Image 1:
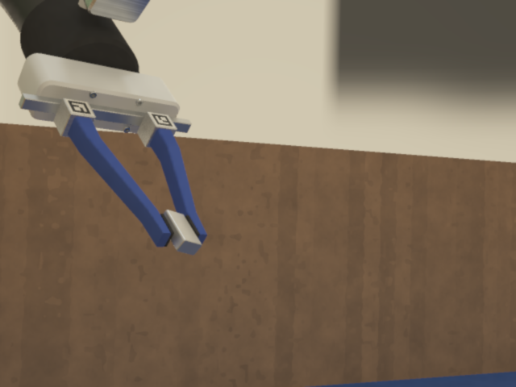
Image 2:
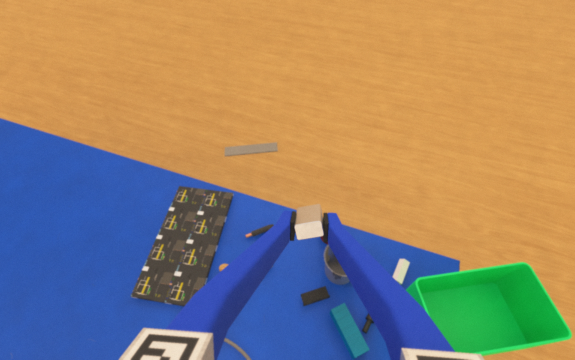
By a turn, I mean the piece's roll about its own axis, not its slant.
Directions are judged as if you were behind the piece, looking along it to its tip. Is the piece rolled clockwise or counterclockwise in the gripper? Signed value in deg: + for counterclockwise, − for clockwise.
13.1

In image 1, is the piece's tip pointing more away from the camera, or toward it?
toward

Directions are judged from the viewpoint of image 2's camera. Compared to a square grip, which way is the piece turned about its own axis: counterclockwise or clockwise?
counterclockwise
